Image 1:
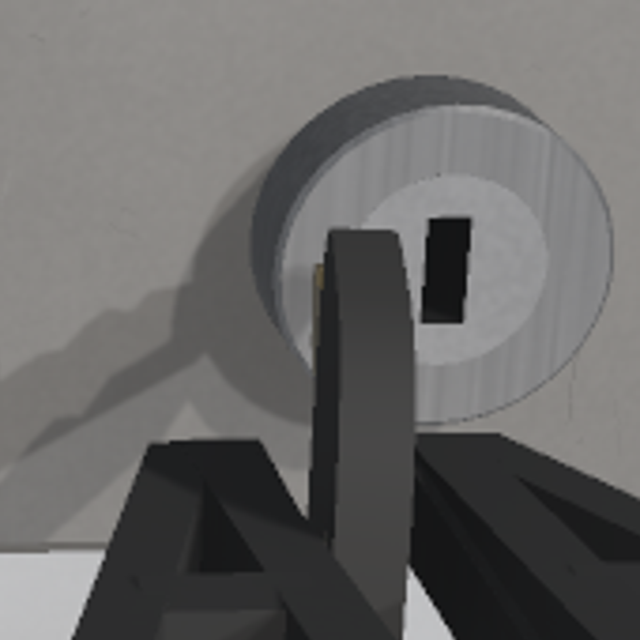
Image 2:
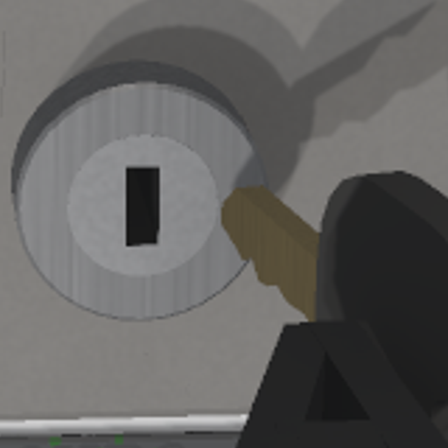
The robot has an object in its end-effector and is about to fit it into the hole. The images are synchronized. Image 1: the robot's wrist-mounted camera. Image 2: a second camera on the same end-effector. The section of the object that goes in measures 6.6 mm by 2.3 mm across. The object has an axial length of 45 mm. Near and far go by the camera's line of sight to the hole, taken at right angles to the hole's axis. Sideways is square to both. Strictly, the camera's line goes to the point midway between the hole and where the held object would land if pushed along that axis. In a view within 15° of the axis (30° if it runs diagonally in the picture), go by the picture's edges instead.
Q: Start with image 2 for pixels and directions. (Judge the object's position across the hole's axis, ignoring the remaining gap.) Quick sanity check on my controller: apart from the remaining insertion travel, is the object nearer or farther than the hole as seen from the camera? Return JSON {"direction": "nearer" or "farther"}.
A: {"direction": "farther"}
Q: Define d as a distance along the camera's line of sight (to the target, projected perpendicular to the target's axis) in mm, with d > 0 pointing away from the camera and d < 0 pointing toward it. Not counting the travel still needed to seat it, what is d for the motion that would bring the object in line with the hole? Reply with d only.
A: -2.8
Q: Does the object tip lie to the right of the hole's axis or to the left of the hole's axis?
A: Right
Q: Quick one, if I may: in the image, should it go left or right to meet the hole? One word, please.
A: left
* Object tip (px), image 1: [332, 279]
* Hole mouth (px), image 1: [445, 270]
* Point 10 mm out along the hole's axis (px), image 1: [495, 329]
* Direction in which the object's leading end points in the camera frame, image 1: [0.20, -0.32, 0.93]
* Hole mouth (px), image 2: [142, 206]
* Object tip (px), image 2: [234, 212]
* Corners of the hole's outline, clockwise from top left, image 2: [126, 166], [159, 165], [158, 245], [125, 245]
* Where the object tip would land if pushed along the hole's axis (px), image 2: [231, 205]
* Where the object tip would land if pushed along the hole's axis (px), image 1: [326, 270]
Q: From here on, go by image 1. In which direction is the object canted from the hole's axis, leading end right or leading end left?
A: Right
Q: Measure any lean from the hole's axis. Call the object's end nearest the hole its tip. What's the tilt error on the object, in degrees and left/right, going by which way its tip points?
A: 12.2° right
